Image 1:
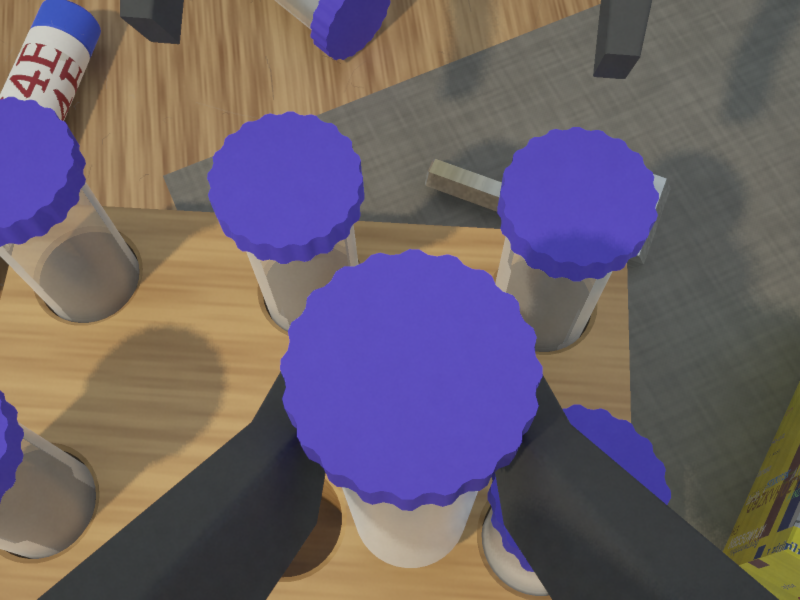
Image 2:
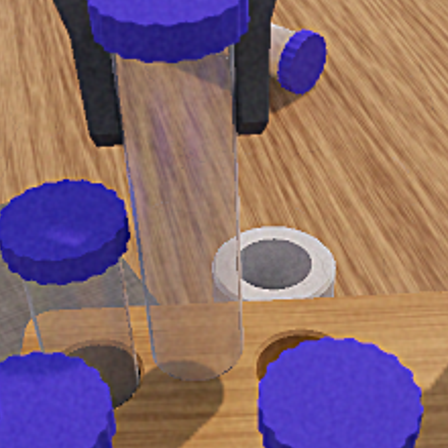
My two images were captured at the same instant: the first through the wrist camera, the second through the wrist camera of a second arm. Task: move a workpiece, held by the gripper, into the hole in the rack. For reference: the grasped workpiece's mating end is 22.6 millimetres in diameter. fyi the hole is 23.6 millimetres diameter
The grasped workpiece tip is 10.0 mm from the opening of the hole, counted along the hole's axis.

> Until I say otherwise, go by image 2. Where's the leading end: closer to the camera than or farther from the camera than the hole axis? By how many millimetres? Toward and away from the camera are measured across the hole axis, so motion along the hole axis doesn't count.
closer, 2.9 mm
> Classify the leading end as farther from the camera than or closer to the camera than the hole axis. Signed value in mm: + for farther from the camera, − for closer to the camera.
-2.9
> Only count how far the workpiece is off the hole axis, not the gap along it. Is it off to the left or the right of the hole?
left
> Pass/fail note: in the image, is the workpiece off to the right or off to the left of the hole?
Off to the left
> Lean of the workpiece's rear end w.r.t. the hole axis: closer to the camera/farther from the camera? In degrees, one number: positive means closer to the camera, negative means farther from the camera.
0
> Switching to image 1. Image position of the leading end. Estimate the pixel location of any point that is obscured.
[410, 510]
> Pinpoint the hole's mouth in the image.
[286, 519]
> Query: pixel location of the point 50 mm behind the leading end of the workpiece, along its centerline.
[410, 455]
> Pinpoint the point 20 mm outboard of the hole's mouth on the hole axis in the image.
[273, 502]
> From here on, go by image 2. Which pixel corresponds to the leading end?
[197, 348]
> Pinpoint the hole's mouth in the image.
[302, 365]
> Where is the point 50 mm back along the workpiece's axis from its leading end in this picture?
[183, 184]
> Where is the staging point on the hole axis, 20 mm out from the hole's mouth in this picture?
[304, 309]
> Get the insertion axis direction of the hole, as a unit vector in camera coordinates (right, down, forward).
[0.03, 0.73, 0.68]
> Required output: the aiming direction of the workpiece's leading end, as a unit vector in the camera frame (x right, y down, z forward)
[0.03, 0.73, 0.68]
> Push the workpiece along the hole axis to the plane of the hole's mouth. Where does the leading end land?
[199, 375]
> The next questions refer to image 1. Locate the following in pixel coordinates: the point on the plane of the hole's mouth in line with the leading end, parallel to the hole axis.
[410, 518]
